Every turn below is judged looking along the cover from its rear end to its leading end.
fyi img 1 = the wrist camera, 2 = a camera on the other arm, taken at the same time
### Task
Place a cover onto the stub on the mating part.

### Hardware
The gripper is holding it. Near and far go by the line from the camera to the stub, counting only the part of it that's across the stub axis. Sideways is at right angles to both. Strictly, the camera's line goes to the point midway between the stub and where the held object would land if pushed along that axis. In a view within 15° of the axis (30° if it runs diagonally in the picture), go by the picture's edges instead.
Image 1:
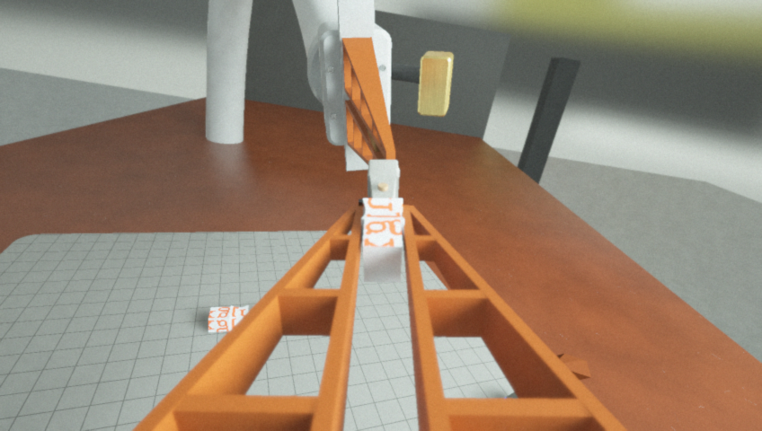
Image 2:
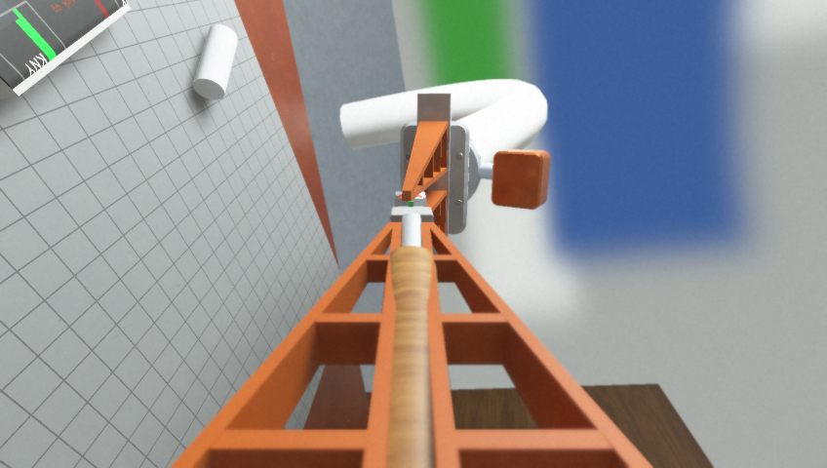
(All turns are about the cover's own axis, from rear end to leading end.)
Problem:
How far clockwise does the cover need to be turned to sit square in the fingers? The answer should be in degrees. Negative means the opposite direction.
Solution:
0
